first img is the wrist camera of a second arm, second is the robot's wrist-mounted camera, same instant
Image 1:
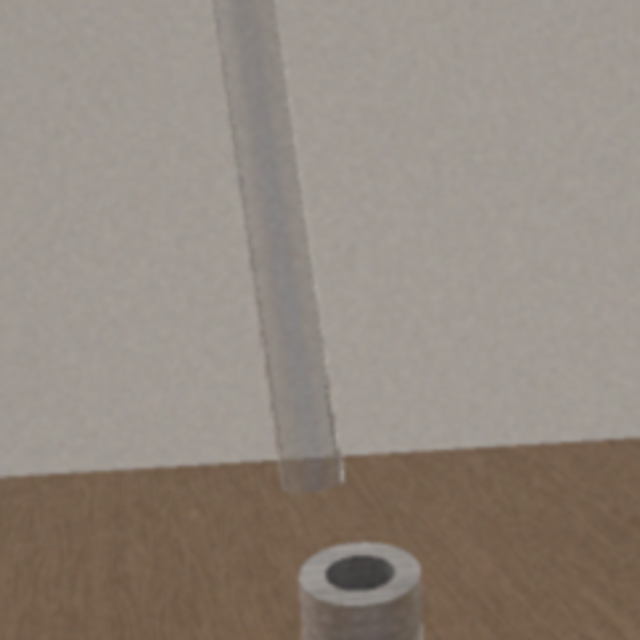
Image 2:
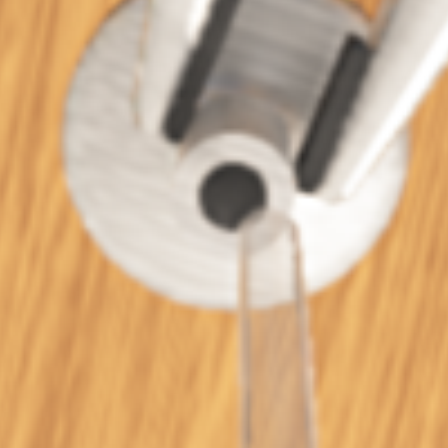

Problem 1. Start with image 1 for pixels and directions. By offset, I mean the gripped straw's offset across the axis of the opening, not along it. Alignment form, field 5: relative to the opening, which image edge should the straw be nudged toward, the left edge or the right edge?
Right edge
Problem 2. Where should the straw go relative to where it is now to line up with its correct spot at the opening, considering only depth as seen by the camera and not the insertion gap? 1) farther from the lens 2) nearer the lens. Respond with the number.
2
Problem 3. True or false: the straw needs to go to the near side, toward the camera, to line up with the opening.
True
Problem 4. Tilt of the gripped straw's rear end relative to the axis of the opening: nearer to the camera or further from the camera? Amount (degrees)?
Further, 11°
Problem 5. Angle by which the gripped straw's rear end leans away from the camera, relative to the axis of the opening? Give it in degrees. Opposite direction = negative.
+11
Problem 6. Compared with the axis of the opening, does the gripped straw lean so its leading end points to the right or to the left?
Right
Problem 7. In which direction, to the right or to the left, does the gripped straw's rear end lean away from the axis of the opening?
Left
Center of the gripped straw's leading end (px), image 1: [313, 483]
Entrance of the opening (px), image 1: [360, 572]
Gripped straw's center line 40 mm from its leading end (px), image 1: [252, 68]
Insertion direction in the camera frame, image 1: [0.03, 0.93, 0.36]
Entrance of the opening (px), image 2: [233, 196]
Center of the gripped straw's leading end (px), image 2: [269, 239]
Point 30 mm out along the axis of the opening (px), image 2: [229, 256]
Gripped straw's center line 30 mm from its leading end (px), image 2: [275, 378]
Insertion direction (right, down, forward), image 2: [-0.06, -0.10, 0.99]
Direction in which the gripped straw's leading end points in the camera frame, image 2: [-0.07, -0.29, 0.95]
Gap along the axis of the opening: 9.7 mm
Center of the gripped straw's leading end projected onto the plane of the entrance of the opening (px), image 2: [269, 220]
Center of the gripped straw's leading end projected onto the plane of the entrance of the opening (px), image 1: [318, 570]
